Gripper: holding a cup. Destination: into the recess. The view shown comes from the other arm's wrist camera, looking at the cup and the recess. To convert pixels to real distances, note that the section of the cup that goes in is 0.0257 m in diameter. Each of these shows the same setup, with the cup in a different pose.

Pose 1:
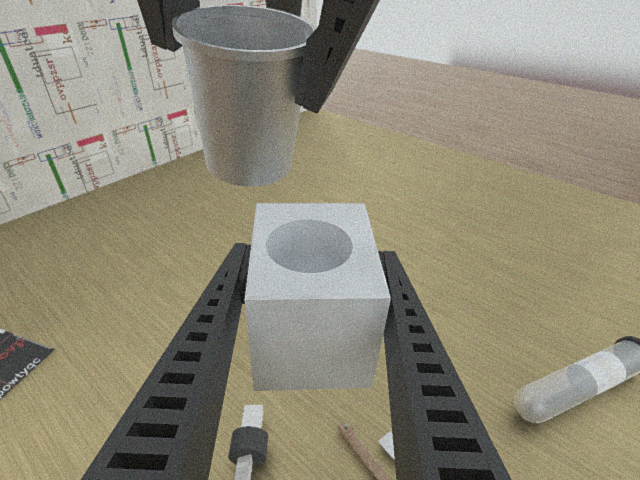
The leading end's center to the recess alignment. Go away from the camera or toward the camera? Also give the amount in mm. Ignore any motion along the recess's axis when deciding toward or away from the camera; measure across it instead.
7.7 mm toward
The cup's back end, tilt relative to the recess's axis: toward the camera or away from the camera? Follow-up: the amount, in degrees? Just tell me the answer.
7° toward

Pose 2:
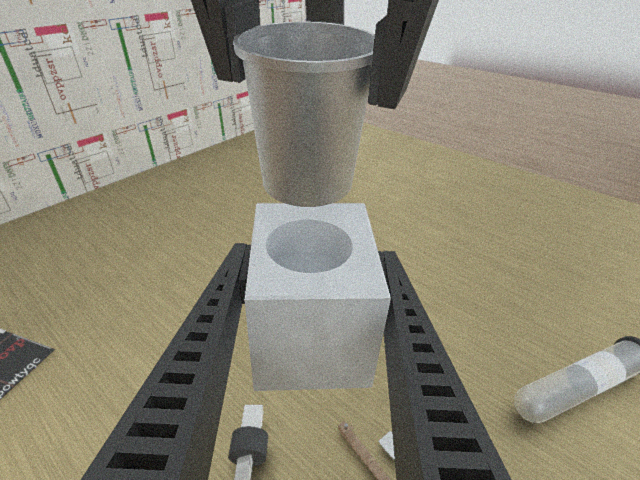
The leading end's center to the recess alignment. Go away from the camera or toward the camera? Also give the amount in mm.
2.7 mm away
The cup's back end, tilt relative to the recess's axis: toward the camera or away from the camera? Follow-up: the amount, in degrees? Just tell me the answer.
3° toward

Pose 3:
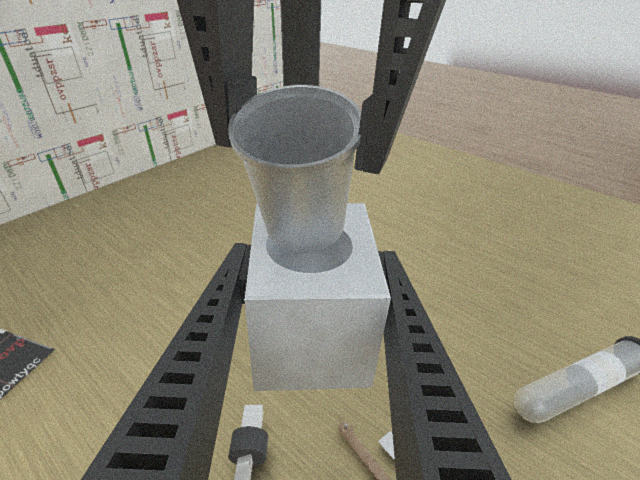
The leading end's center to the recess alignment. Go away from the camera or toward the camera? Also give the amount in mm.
2.0 mm toward
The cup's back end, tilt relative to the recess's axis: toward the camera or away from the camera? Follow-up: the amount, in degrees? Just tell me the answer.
14° toward

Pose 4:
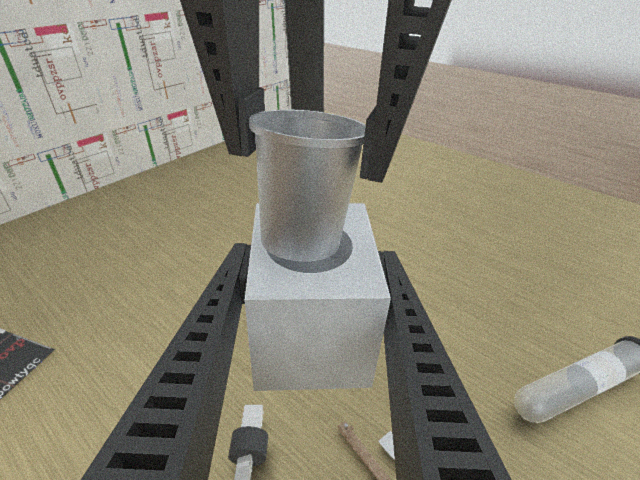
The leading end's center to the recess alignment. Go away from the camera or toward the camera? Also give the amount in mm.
1.1 mm away
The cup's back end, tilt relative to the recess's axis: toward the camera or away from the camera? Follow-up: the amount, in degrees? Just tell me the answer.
8° away

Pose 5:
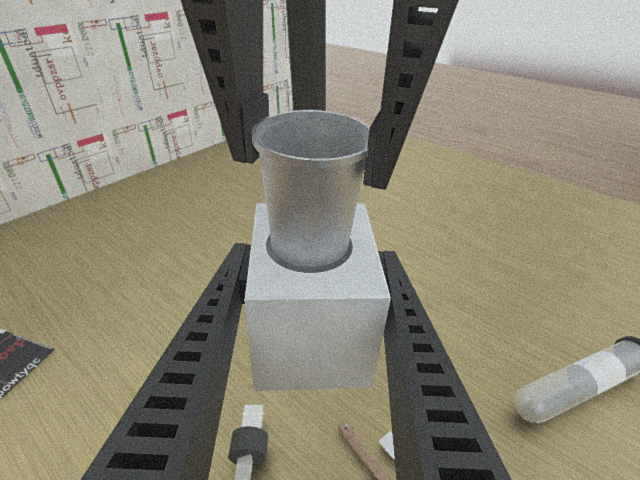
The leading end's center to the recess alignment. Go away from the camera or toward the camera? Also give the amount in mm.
0.6 mm toward
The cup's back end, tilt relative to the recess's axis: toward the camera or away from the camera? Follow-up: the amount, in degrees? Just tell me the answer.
1° toward

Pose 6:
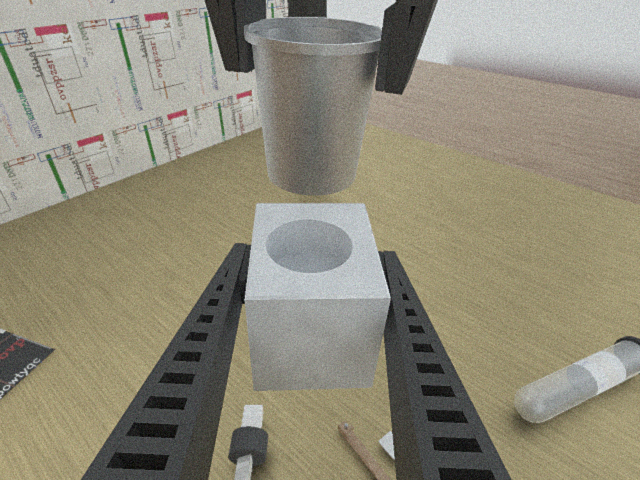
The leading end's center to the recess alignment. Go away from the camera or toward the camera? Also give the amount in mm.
0.0 mm
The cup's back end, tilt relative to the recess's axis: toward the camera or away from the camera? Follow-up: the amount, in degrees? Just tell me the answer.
0°

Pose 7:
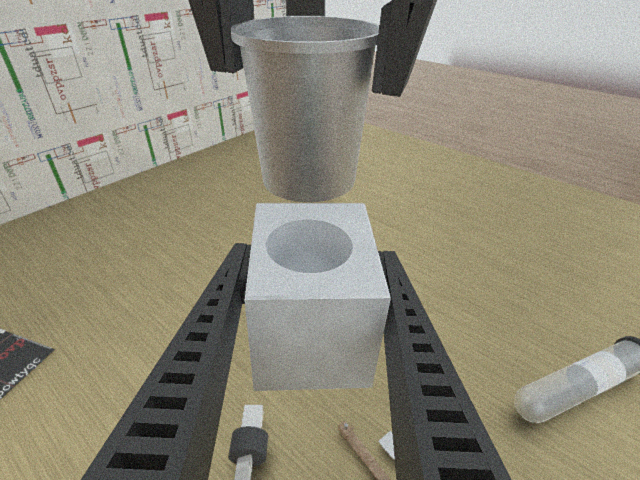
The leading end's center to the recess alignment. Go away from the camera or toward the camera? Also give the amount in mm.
5.6 mm away
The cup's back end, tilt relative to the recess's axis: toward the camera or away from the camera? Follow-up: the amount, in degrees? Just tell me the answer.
1° away

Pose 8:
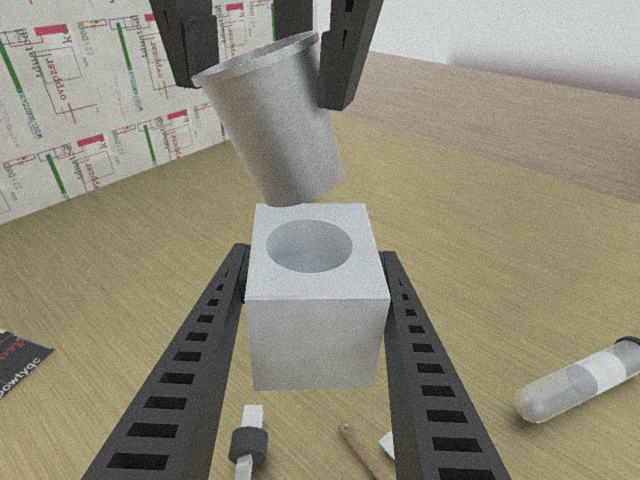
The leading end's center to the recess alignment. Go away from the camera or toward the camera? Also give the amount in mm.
0.8 mm toward
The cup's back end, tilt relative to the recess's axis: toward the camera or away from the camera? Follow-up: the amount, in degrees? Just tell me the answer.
6° away
